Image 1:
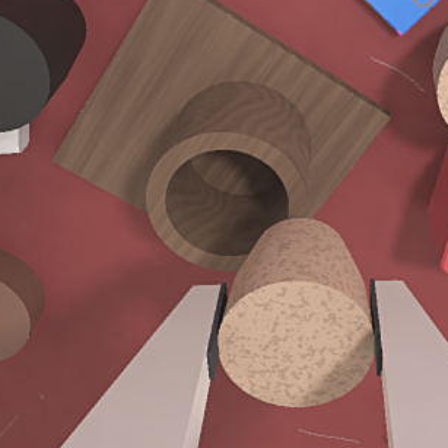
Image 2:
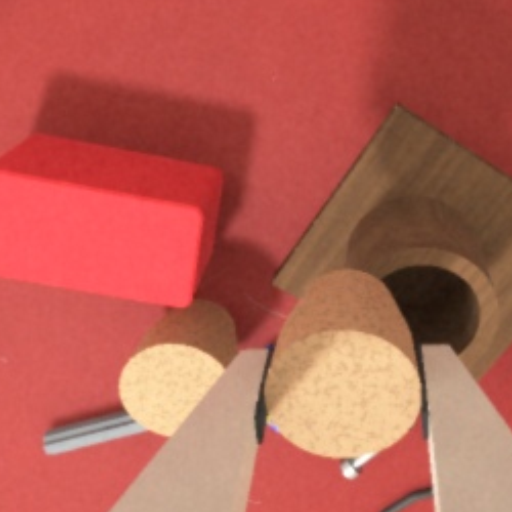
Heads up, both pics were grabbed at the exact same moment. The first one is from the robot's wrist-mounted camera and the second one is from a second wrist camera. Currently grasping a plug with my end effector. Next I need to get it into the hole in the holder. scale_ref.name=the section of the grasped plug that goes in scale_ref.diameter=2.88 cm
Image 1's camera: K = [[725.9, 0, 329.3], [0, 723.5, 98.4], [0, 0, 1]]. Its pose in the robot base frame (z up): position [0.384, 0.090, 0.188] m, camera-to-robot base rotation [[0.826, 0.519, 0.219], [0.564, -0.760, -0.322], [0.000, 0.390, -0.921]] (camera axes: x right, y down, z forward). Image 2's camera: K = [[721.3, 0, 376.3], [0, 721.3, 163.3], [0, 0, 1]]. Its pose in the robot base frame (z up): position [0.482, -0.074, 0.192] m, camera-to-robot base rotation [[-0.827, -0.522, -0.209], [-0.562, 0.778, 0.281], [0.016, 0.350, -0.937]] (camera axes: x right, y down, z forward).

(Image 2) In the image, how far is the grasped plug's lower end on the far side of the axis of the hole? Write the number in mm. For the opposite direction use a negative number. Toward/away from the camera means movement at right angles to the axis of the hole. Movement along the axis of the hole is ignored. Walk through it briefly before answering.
Image 2: leading end at (347, 310), hole at (421, 317)
Image 1: leading end at (300, 258), hole at (227, 204)
Let g be the gap along the axis, d the offset away from image 2's camera, and s the offset to the right in image 2
s ≈ -17.5 mm
In image 2 it looks -3.7 mm out along the axis: 0.54 g + 0.84 d + 0.07 s = -3.7
In image 1 it looks 8.2 mm out along the axis: 0.53 g - 0.81 d + 0.26 s = 8.2
Solving: g = 9.9 mm, d = -9.3 mm
Answer: -9.3
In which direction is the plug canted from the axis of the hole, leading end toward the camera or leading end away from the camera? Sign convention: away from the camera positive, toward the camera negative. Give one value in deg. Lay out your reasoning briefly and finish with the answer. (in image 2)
Leading end at (347, 310)
20 mm back along its center line: (344, 364)
If it were straight, that would be at (345, 363)
The difference has a component of 1.7 px away from the camera
At about 4.08 px/mm, that's 1.7 / 4.08 = 0.4 mm
Its rear end leans asin(0.4 / 20) = 1° that way, so its leading end points toward the camera
Answer: -1
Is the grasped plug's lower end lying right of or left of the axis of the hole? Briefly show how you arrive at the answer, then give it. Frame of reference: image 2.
Leading end at (347, 310), hole at (421, 317)
Gap along the axis ≈ 9.9 mm
Pushed straight in, it lands at (348, 288)
Its miss has a component of 71.0 px left
Scale that way ≈ 4.05 px/mm
Offset = 71.0 / 4.05 = 17.5 mm
Answer: left
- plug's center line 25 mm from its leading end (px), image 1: (297, 330)
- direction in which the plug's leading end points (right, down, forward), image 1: [-0.01, -0.37, 0.93]
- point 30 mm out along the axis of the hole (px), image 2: (431, 396)
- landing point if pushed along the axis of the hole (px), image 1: (302, 234)
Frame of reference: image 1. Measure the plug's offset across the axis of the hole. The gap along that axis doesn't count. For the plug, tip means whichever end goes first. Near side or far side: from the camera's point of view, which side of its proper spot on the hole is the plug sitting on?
Far side
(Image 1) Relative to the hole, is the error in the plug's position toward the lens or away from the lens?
Away from the lens
